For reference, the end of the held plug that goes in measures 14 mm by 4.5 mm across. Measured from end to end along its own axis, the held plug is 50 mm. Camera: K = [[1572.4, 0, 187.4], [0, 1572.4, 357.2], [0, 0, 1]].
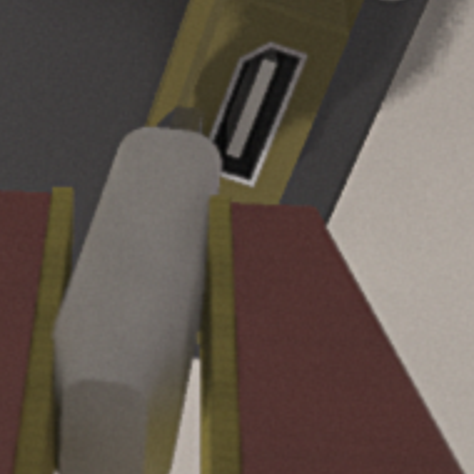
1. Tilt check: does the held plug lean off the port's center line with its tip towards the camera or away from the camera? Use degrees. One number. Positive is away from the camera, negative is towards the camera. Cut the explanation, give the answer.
4
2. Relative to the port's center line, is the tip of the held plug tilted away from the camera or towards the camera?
Away
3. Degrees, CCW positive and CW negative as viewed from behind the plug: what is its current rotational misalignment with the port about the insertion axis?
15°
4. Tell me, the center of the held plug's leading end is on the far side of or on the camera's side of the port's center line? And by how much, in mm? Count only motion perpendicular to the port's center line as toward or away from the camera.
Far side, 4.5 mm
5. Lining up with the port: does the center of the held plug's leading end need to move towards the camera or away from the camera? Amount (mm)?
Towards, 4.5 mm
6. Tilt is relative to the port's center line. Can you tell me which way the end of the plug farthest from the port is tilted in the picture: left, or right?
Left
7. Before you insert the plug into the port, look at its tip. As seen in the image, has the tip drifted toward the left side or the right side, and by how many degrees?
The right side, 4 degrees
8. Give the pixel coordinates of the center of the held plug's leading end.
[176, 170]
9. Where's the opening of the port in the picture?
[251, 112]
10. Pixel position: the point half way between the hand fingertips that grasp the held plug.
[138, 259]
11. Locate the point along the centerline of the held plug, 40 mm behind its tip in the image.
[121, 373]
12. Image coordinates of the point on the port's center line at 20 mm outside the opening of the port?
[251, 208]
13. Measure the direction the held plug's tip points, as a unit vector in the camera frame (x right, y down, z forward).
[0.10, -0.51, 0.86]
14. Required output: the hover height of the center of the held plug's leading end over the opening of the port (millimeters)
4.6 mm
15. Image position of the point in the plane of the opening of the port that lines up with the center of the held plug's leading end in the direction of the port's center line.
[178, 149]
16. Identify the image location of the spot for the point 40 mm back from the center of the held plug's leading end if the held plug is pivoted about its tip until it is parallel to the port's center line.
[158, 403]
